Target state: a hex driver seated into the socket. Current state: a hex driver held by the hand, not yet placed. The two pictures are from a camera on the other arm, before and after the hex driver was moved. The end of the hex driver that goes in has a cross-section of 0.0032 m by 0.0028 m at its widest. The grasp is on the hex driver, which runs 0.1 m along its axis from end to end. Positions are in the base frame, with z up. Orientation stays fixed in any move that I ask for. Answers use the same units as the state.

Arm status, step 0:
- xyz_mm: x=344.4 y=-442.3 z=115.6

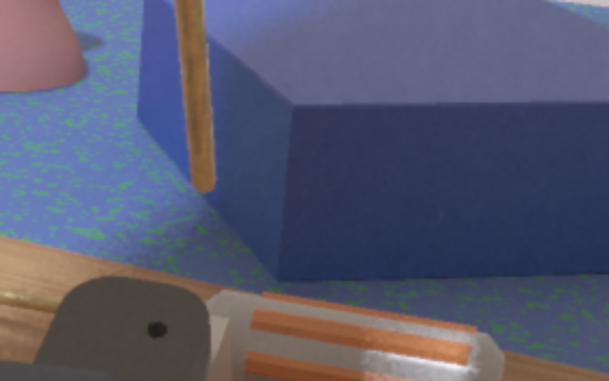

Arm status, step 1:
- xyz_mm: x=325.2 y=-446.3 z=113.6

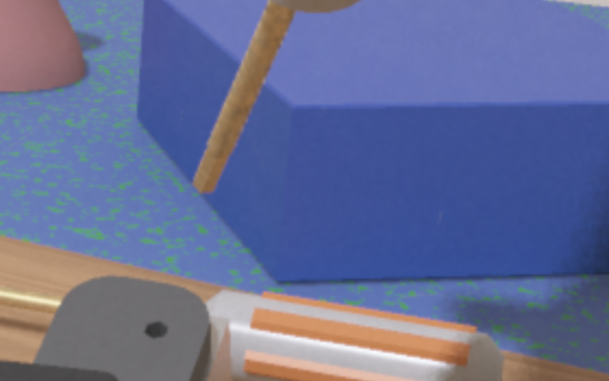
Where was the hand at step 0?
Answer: x=344.4 y=-442.3 z=115.6
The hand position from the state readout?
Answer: x=325.2 y=-446.3 z=113.6
